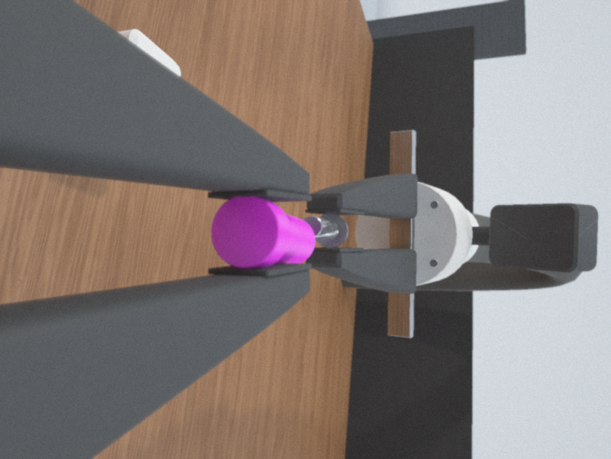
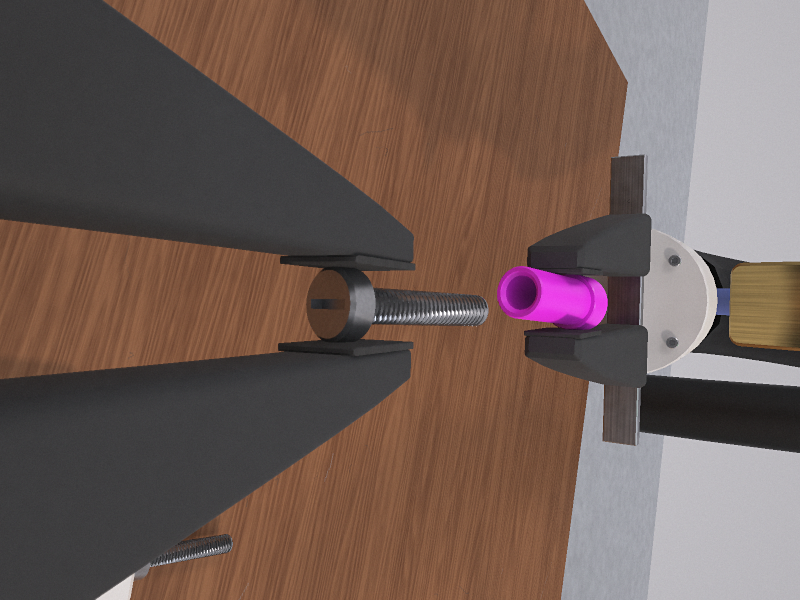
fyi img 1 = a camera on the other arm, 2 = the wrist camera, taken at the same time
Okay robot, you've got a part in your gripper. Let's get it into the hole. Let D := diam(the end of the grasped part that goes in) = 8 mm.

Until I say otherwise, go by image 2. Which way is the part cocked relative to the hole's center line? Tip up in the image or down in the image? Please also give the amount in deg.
up, 3.1°
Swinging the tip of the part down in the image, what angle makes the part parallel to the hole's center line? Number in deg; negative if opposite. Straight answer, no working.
3.1
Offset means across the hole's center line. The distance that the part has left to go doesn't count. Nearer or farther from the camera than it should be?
nearer
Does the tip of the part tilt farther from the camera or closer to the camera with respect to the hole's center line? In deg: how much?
closer, 3.4°
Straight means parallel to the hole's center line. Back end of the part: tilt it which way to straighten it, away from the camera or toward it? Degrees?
Toward the camera, 3.4°
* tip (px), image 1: (311, 226)
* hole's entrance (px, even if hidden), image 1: (292, 241)
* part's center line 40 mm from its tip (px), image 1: (329, 230)
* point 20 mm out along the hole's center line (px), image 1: (309, 244)
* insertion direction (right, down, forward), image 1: [-0.27, -0.08, -0.96]
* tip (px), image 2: (476, 310)
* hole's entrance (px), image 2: (518, 292)
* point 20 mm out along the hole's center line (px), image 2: (478, 284)
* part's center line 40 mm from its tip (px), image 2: (358, 305)
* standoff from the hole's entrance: 21 mm
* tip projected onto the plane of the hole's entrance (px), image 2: (518, 316)
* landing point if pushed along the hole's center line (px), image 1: (294, 220)
